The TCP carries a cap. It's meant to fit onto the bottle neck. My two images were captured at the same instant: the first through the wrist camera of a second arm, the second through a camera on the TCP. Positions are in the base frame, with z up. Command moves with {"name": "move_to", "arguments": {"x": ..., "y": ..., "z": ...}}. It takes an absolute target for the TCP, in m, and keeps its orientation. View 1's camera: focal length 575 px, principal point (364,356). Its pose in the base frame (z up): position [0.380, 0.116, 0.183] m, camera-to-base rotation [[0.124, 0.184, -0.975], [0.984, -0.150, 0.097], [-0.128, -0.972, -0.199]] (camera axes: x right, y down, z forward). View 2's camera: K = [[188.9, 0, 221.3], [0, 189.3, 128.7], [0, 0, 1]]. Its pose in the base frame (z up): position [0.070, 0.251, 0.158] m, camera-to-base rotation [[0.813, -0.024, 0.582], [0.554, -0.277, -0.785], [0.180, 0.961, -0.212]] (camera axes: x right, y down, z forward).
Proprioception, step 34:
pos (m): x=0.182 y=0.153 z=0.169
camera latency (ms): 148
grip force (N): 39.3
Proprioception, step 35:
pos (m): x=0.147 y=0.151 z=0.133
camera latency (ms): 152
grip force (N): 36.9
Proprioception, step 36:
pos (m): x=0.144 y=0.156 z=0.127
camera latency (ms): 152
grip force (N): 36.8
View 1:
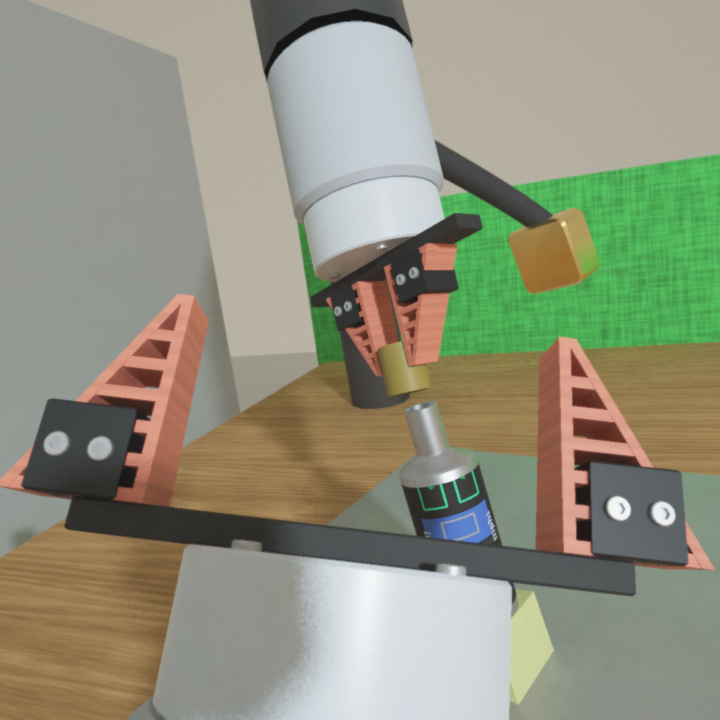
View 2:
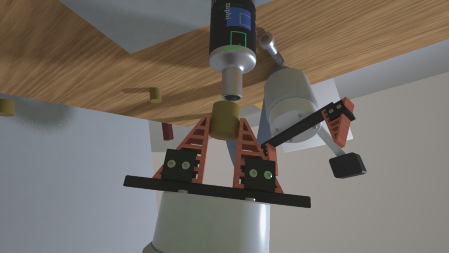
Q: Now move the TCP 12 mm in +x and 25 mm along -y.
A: {"name": "move_to", "arguments": {"x": 0.156, "y": 0.131, "z": 0.127}}
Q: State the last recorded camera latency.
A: 152 ms
